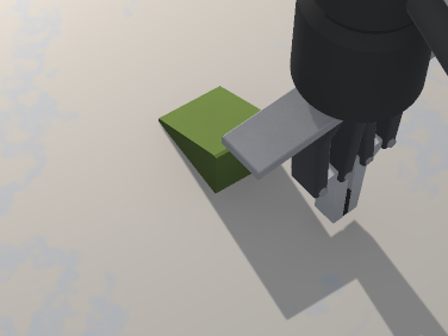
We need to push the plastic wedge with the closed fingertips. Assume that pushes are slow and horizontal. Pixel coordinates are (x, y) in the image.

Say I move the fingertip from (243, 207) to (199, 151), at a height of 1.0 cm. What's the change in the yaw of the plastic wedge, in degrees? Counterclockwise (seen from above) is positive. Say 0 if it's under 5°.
-30

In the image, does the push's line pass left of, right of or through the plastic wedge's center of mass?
Left of it

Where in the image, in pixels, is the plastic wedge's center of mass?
(226, 137)

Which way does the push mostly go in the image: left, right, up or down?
up
